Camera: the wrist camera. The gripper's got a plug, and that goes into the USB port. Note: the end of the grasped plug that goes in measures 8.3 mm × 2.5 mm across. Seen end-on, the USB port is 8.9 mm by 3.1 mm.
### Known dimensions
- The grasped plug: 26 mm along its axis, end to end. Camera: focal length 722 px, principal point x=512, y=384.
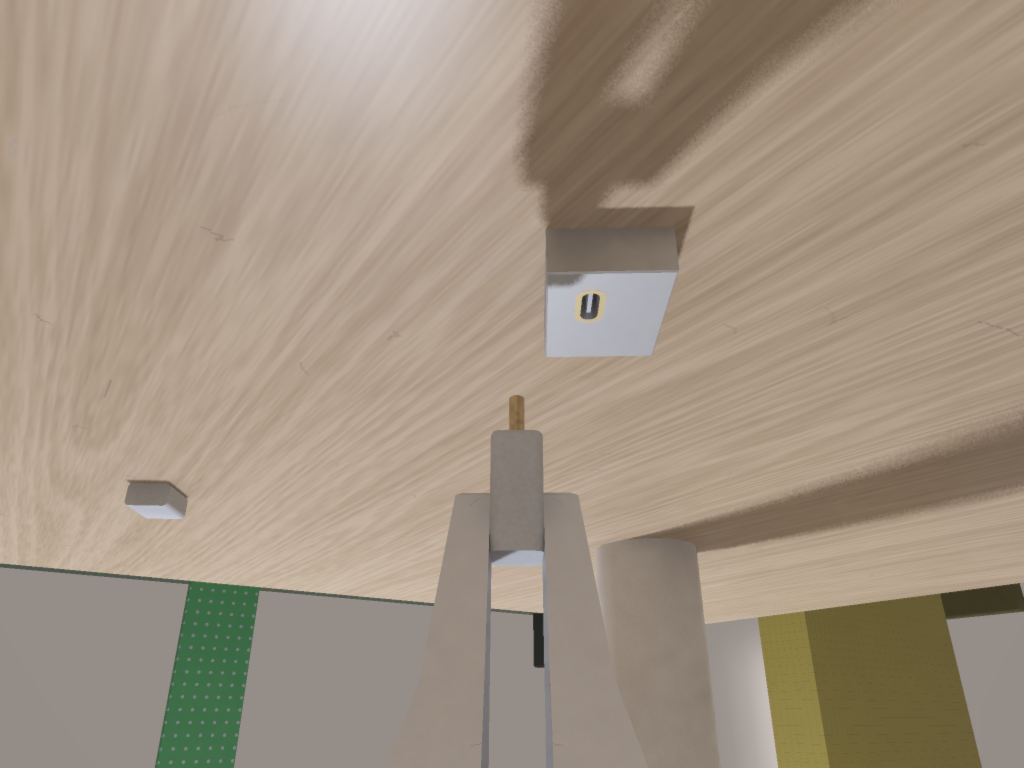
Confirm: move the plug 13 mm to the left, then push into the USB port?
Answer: Not yet. That move goes the wrong way. Tilt the plug's rear end 2° toward the viewer, pivoting on its leading end. Shift the plug 13 mm to the right. Then push it straight in.
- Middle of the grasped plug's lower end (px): x=516, y=403
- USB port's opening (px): x=589, y=306
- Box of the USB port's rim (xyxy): [580, 293, 600, 319]
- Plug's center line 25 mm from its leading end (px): x=516, y=555
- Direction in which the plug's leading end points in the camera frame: [0.00, -0.92, 0.39]
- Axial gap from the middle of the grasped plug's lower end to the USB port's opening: 18 mm
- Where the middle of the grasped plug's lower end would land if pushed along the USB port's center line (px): x=516, y=309
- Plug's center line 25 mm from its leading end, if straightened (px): x=517, y=553
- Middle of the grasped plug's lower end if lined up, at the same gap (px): x=594, y=401
